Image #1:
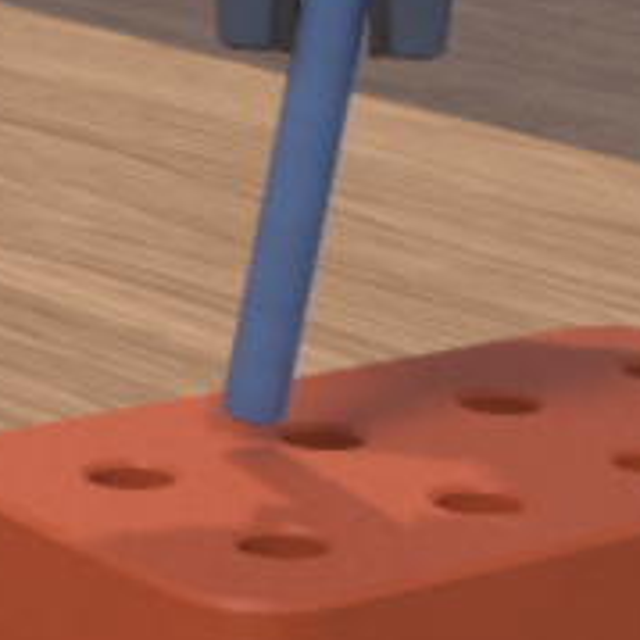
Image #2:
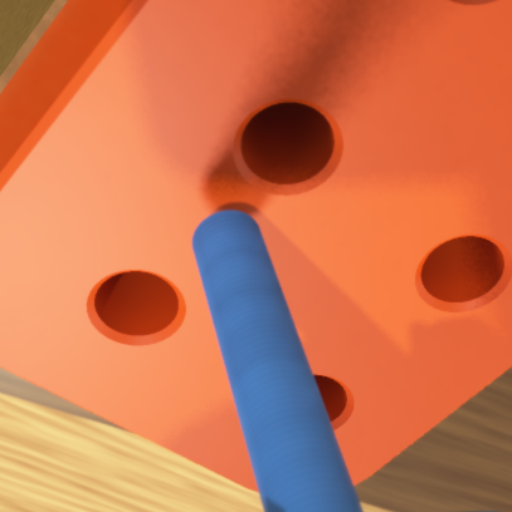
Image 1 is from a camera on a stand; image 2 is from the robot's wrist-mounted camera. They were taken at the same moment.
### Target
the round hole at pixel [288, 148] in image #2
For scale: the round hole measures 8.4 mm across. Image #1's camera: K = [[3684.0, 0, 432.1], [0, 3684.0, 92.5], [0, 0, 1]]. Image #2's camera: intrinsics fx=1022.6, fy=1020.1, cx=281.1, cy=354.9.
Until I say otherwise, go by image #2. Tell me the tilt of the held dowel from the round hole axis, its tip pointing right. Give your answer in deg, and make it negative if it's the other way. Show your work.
Tip at [225, 236]
30 mm back along its center line: [304, 483]
If it were straight, that would be at [238, 491]
The difference has a component of 66.2 px right
At about 14.53 px/mm, that's 66.2 / 14.53 = 4.6 mm
Its tail end leans asin(4.6 / 30) = 9° that way, so its tip points left
Answer: -9
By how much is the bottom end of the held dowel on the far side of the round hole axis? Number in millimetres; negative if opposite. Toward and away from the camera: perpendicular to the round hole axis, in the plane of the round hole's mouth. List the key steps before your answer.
Image #2: tip at [225, 236], round hole at [288, 148]
Image #1: tip at [251, 416], round hole at [323, 435]
Let g be the gap along the axis, d the offset away from image #2's camera, and s the offset to the right in image #2
s ≈ -6.3 mm
In image #2 it looks 6.9 mm out along the axis: 0.52 g + 0.85 d + 0.06 s = 6.9
In image #1 it looks 1.6 mm out along the axis: 0.96 g - 0.29 d - 0.03 s = 1.6
Solving: g = 3.4 mm, d = 6.5 mm
Answer: 6.5
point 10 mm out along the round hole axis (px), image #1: [327, 337]
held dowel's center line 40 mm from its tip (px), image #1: [332, 17]
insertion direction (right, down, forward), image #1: [-0.05, 0.98, 0.20]
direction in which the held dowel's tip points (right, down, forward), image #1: [-0.20, 0.96, 0.22]
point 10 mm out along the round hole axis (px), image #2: [297, 212]
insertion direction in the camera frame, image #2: [-0.07, -0.67, 0.74]
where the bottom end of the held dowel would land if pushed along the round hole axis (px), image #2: [224, 215]
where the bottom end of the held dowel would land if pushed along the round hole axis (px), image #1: [250, 449]
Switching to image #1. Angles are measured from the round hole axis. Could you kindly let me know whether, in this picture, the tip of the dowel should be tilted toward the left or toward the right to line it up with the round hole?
The tip should be tilted toward the right.
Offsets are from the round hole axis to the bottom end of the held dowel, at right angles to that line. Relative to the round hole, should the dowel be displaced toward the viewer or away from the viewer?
Away from the viewer
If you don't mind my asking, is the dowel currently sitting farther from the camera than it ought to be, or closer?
closer
